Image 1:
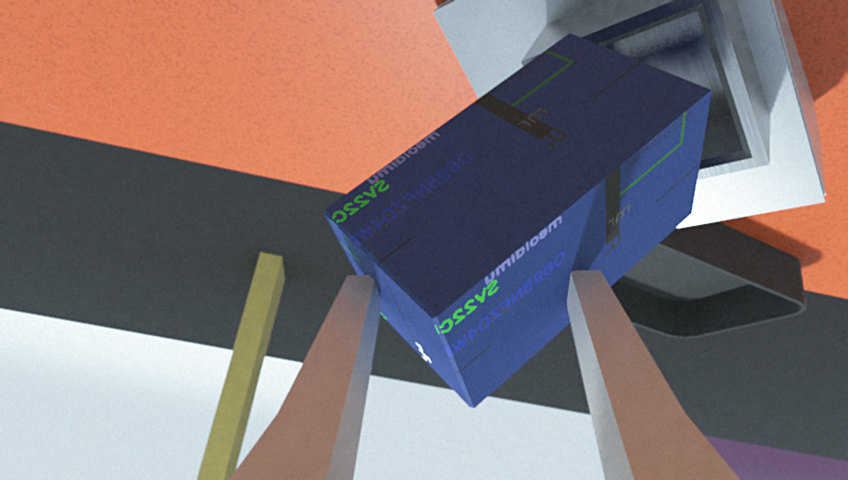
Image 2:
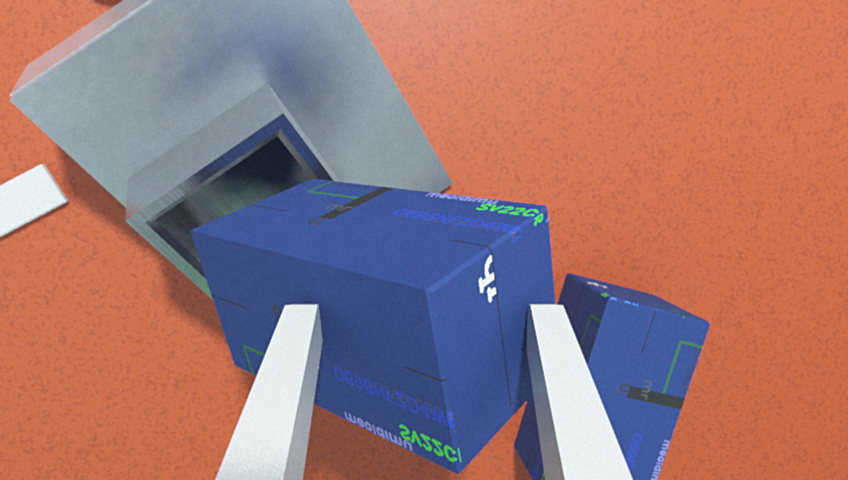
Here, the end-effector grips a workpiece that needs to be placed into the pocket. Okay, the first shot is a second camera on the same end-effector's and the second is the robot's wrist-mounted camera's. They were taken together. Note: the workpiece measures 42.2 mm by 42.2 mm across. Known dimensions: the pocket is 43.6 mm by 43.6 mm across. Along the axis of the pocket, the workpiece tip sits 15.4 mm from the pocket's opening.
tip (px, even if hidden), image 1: (633, 123)
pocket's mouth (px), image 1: (641, 111)
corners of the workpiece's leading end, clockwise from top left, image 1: (574, 34), (710, 89), (691, 208), (579, 147)
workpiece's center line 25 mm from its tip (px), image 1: (569, 175)
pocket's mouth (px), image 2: (262, 230)
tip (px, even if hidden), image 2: (273, 268)
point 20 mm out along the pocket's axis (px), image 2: (272, 263)
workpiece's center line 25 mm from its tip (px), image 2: (328, 283)
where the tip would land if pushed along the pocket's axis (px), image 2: (265, 242)
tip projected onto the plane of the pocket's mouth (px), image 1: (642, 97)

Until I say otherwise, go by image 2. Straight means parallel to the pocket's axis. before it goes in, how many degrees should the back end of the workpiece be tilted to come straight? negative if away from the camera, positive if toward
-12°

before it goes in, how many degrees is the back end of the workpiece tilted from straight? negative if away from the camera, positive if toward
+12°

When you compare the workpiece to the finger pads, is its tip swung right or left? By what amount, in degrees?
left, 49°

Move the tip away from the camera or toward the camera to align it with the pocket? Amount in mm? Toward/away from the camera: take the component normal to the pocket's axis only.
toward, 4.7 mm

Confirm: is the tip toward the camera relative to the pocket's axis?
no

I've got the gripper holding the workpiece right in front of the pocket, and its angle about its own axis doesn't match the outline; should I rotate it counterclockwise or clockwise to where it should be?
Rotate it 26° counterclockwise.

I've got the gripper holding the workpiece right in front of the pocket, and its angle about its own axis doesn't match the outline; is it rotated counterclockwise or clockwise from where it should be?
It's rotated 26° clockwise from where it should be.

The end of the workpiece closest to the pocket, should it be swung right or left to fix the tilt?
It should be swung right.

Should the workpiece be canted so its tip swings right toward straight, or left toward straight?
Right
